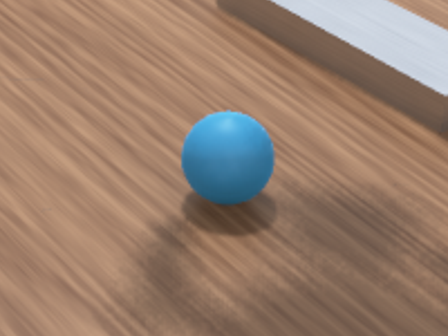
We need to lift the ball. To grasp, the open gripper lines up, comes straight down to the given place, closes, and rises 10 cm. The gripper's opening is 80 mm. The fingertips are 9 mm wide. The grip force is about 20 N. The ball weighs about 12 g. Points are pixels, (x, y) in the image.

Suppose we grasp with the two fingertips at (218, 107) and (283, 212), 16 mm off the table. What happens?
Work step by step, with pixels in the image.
Way in: clear.
The fingers overlap it by 17 mm from their tips.
Width at the pads: 32 mm
Once gripped, the pads press on it about 20° from head-on.
Weight: about 12 g
Center of mass: (227, 158), 8 mm horizontally from the middle of where it's gripped
The pads can hold that.
Answer: It's held firmly, and lifts cleanly.
